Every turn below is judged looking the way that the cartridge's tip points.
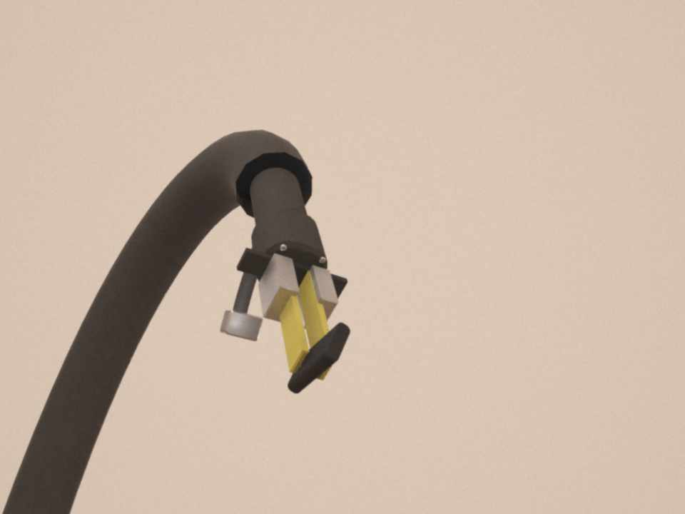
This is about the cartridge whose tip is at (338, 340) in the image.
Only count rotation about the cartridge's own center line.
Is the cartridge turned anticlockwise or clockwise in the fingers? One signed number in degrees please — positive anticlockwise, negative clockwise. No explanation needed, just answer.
22
